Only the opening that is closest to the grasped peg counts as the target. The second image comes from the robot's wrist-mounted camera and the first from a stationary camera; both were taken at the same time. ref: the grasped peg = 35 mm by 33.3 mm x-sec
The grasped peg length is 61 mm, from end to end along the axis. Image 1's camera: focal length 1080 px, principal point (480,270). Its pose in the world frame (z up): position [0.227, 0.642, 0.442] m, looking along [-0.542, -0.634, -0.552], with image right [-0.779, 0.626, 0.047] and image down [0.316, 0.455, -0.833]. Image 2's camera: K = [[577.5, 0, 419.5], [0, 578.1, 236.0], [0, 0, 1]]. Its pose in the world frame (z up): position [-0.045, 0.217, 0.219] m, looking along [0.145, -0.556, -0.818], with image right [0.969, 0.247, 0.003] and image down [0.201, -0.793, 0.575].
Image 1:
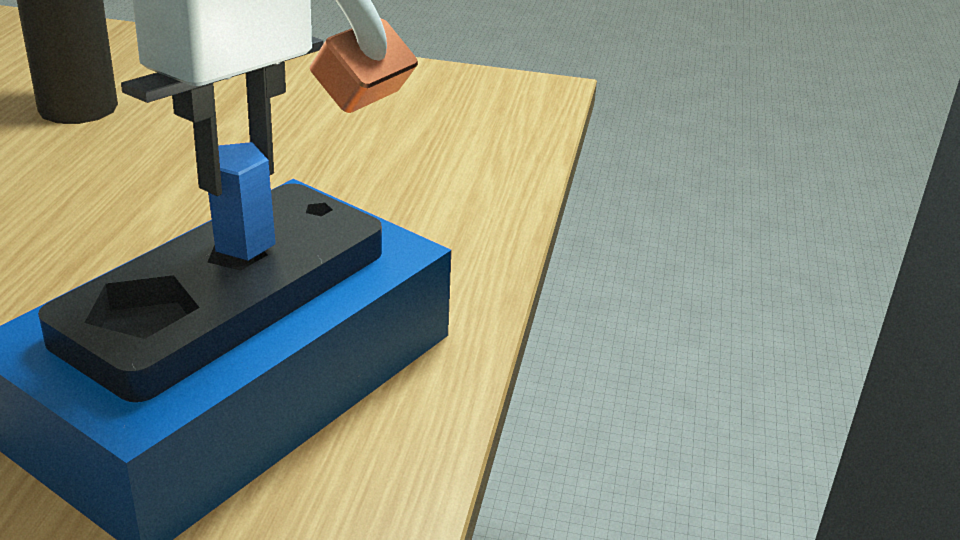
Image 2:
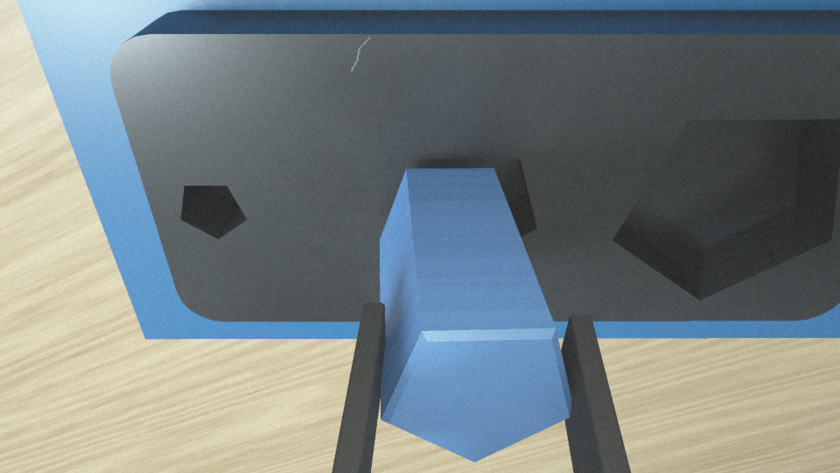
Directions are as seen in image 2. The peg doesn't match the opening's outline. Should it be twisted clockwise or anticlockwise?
anticlockwise

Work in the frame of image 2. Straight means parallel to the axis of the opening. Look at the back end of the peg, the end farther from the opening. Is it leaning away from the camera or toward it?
Toward it

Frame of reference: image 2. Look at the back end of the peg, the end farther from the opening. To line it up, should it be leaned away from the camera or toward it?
Away

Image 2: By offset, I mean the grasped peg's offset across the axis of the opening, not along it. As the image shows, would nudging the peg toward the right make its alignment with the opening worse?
No

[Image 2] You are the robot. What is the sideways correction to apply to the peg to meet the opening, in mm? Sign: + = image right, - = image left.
+7.0 mm

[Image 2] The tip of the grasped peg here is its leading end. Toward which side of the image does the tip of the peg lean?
Left
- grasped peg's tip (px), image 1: (245,243)
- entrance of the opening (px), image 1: (236,253)
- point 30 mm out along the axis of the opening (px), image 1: (232,209)
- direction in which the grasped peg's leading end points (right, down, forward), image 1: [-0.05, 0.79, 0.61]
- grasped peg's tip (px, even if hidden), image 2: (446,218)
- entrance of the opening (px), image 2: (472,210)
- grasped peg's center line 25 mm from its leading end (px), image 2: (458,275)
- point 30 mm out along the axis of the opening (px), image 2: (483,282)
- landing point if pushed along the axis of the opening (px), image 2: (446,211)
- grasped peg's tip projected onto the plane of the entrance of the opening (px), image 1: (245,248)
